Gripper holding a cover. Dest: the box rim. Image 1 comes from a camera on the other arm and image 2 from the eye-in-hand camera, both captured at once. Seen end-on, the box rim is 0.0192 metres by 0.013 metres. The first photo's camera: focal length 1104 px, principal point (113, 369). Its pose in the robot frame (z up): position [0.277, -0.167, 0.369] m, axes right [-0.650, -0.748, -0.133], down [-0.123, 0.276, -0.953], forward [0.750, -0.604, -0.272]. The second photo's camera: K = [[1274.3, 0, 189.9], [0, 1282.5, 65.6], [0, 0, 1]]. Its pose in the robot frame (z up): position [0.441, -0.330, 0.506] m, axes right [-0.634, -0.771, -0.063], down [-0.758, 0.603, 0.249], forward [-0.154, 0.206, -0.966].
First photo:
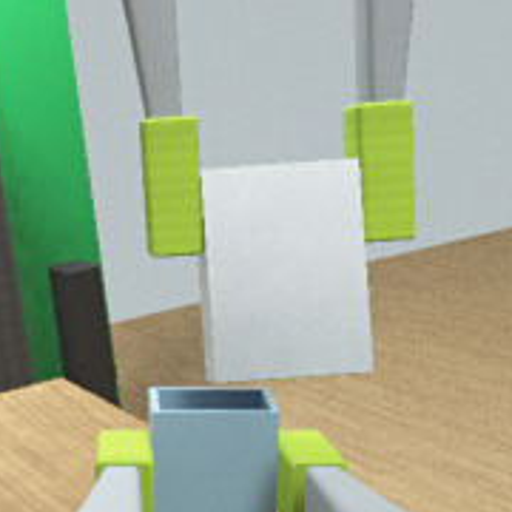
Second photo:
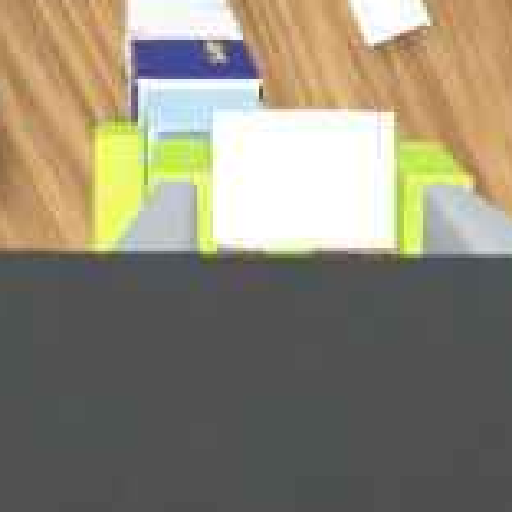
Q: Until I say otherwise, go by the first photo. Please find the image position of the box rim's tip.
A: (212, 400)
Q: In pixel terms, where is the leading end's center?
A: (285, 378)
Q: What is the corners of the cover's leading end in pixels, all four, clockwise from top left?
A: (206, 382), (349, 372), (373, 373), (216, 384)
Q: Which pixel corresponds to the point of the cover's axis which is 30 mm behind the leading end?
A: (272, 187)
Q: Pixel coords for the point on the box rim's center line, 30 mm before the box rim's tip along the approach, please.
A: (217, 207)
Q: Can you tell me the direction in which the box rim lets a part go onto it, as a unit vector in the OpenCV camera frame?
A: [0.00, 0.96, 0.28]
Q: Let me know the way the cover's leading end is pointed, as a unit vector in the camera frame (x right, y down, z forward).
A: [0.07, 1.00, 0.00]
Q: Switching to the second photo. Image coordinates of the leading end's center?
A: (284, 164)
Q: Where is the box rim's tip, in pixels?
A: (208, 165)
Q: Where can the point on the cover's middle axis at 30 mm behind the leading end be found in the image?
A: (302, 178)
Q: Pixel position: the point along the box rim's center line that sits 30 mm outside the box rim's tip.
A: (227, 239)
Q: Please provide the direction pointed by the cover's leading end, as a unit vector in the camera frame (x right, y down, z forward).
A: [0.00, 0.02, 1.00]
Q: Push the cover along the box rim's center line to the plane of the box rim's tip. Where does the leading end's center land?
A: (281, 158)
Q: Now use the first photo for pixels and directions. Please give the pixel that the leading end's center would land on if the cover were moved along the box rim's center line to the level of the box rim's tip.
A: (285, 397)
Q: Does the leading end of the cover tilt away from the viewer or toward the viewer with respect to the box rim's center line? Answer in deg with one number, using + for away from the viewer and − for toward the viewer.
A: -15.3
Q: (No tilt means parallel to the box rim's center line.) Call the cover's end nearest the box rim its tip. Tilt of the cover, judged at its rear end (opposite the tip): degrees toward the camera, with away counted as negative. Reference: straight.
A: -15.3°
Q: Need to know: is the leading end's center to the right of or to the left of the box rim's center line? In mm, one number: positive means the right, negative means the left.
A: 11.3
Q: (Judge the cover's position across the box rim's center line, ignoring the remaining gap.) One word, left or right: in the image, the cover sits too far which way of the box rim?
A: right
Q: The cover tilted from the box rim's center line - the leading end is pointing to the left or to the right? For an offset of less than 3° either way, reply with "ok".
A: Right
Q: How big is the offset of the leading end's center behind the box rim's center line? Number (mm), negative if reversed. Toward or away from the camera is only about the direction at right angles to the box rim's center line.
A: 2.7
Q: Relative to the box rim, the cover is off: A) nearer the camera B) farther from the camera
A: B
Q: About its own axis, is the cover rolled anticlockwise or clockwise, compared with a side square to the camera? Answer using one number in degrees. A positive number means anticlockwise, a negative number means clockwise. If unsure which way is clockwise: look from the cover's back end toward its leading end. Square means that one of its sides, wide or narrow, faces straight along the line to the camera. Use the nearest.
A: 8.6
